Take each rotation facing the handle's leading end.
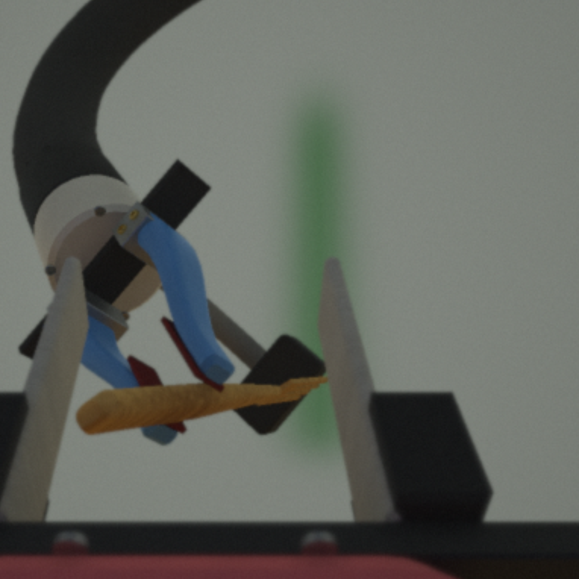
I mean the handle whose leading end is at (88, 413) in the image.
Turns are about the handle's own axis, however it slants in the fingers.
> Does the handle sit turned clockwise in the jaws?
Yes
